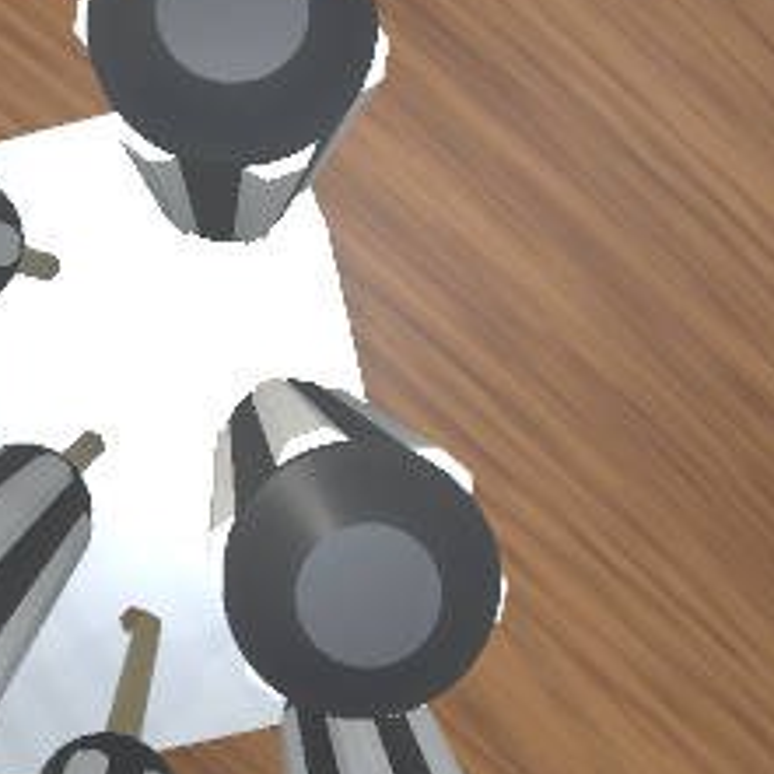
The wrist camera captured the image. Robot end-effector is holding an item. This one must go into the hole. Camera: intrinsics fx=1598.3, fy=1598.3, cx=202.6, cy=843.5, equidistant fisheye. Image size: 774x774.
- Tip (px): (148, 625)
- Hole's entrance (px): (134, 621)
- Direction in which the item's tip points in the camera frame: [0.01, -0.32, 0.95]
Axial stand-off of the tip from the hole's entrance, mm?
Can't tell exactly from nearly end-on: about 2 to 24 mm. A look from the side would help.
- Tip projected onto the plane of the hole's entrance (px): (152, 610)
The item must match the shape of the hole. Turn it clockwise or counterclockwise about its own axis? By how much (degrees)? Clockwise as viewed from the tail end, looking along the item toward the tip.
Unclear from this view: somewhere between 5° clockwise and 27° counterclockwise. A closer look or another angle would help.
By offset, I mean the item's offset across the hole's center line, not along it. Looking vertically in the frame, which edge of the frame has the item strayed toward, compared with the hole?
The top edge
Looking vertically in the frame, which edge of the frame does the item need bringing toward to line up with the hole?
The bottom edge
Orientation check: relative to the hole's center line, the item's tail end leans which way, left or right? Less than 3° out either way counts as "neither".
neither
